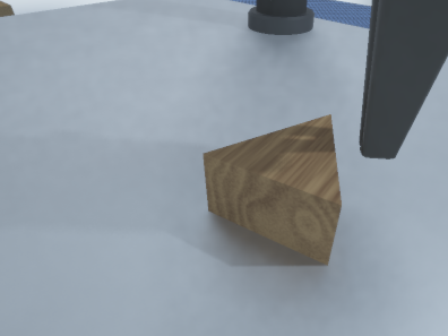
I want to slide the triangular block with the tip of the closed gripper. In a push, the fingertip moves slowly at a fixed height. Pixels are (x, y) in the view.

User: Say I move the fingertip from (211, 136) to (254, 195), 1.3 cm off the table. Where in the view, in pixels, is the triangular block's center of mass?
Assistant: (288, 182)

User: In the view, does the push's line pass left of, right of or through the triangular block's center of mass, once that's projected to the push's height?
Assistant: Left of it

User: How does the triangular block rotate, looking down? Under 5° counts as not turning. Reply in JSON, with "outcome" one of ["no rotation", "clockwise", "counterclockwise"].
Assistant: {"outcome": "counterclockwise"}
